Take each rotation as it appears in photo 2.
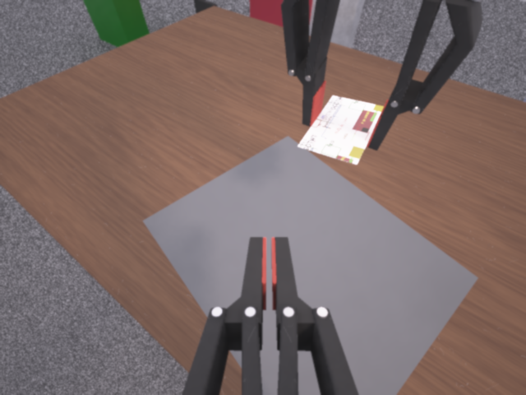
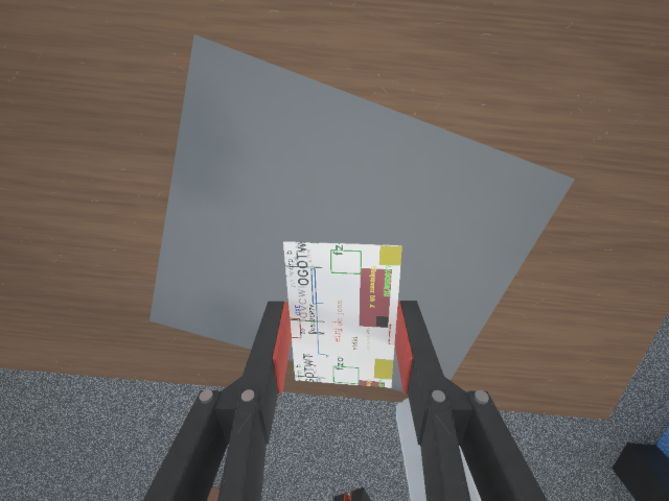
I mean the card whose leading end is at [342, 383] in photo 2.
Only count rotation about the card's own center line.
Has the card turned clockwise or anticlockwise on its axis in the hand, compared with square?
Clockwise
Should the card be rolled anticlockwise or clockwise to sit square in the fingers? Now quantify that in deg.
6° anticlockwise
